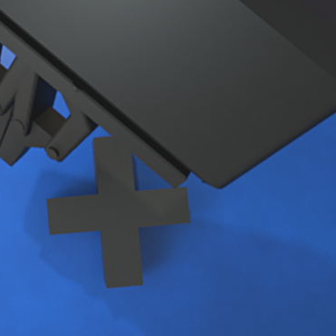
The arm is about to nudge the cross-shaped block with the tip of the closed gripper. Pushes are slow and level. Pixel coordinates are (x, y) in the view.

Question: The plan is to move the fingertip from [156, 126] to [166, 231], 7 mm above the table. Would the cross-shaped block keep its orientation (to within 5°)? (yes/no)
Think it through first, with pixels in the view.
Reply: In the view, it goes mostly down.
The center of mass is at [116, 210].
The push's line passes right of the center of mass.
Pushing down, right of the center of mass, turns it clockwise.
Answer: no
